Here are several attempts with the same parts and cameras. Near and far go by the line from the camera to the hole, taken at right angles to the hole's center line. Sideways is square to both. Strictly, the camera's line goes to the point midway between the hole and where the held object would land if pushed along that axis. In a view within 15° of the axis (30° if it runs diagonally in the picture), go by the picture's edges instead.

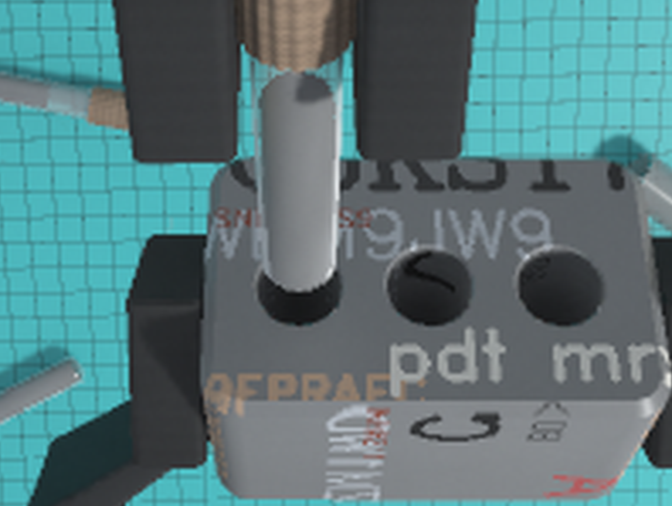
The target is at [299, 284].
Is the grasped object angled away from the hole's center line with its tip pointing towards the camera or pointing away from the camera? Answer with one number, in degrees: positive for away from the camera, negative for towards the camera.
0

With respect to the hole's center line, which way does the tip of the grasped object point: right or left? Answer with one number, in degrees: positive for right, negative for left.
0
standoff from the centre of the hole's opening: 6.5 mm

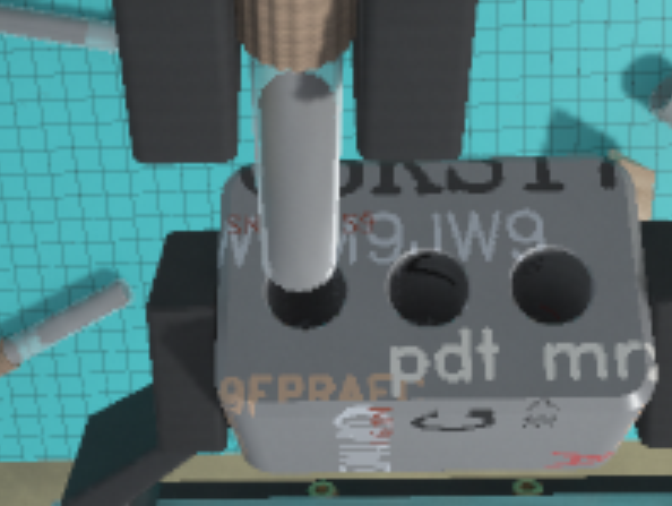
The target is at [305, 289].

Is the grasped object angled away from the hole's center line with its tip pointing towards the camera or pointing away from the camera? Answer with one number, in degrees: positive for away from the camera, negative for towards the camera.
-5

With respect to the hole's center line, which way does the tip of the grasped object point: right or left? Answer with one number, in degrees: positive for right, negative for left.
-4
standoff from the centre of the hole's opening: 17.5 mm

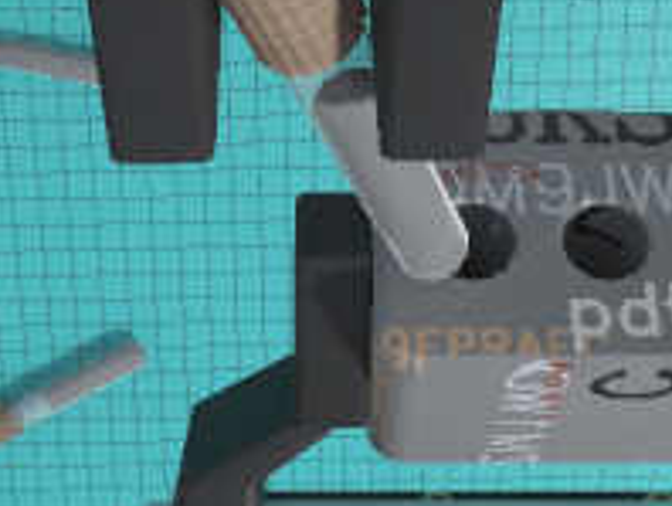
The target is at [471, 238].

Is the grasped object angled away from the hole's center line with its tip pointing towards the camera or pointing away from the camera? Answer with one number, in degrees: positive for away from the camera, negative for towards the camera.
5

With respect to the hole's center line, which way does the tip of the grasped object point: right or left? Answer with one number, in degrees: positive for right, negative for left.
18
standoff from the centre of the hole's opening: 1.4 mm

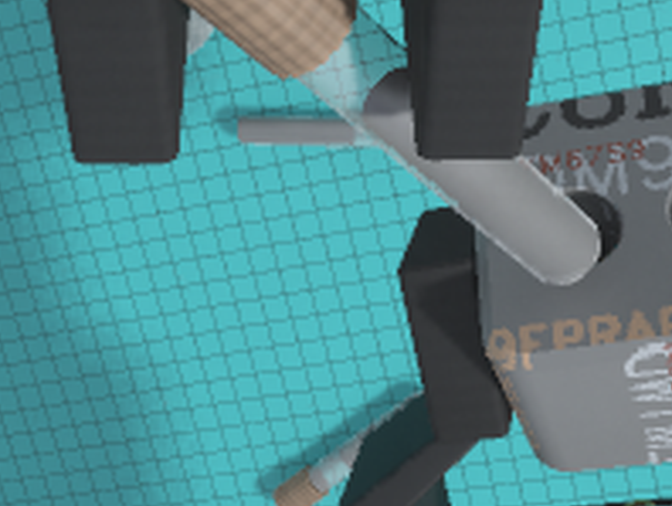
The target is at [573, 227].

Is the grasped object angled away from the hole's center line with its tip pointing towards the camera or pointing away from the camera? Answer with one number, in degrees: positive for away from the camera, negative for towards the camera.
-7

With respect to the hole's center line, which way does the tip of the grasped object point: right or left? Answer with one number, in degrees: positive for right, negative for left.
21
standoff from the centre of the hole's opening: 1.9 mm

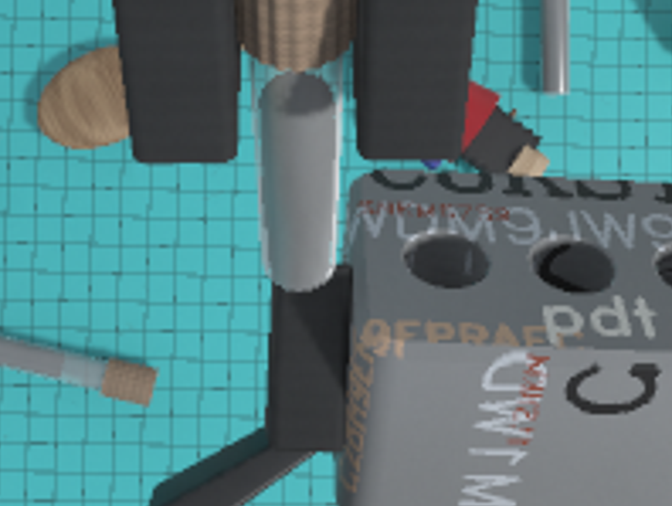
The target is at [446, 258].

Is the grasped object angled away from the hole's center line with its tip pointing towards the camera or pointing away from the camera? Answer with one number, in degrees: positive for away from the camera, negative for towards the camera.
22

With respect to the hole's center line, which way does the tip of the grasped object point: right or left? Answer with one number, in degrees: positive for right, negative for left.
1
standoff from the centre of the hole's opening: 4.1 mm

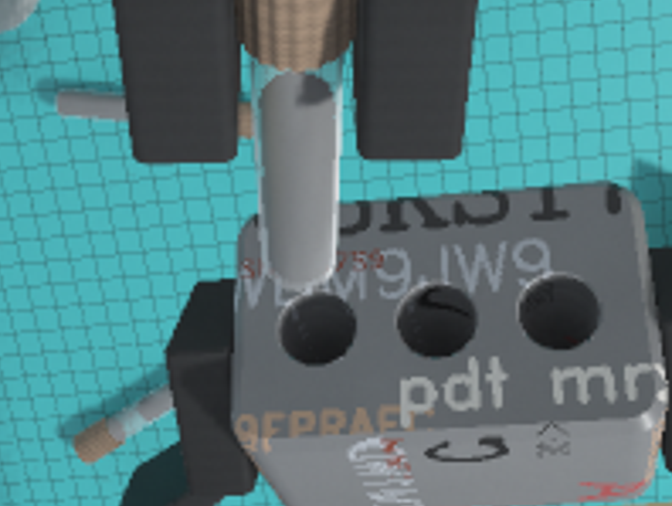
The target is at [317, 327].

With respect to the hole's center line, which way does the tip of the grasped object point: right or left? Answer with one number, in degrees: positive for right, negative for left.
-10
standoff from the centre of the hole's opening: 23.7 mm

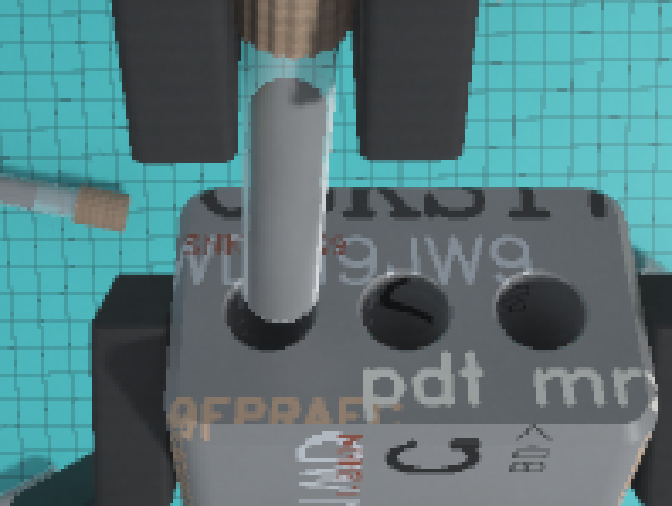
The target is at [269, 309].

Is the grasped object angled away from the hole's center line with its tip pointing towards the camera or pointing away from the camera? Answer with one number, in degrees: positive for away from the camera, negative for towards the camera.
0

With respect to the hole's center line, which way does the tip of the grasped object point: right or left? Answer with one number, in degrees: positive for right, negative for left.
-2
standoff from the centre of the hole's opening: 2.7 mm

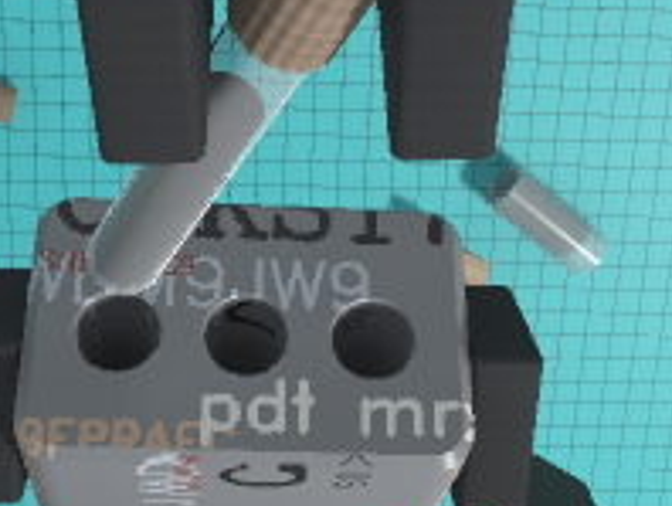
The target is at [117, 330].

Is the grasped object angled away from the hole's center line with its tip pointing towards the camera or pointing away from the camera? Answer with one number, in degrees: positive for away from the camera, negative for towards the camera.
-1

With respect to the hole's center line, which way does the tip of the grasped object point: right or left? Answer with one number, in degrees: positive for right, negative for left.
-21
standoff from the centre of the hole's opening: 15.9 mm
